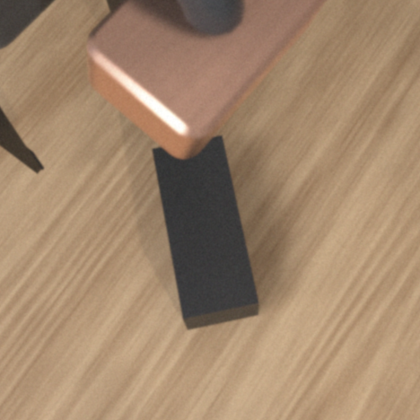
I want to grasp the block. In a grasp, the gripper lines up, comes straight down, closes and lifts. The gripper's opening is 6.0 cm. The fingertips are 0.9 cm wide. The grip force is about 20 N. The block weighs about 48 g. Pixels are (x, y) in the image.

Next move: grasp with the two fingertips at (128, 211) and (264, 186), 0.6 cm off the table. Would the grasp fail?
No.
